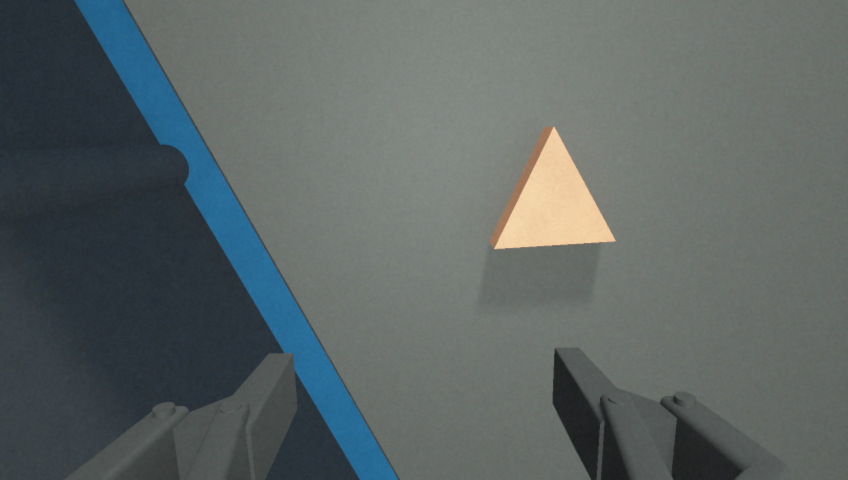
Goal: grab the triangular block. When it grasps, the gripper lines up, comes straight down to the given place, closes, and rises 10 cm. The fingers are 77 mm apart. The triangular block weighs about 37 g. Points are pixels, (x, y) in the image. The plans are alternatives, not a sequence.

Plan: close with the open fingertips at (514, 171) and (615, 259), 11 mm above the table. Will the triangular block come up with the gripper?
Yes.

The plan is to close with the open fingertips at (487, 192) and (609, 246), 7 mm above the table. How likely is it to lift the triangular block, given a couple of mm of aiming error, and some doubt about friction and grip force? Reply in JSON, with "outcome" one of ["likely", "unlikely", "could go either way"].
{"outcome": "likely"}

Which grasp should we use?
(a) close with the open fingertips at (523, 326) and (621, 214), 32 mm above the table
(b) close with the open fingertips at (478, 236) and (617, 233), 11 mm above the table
(b)
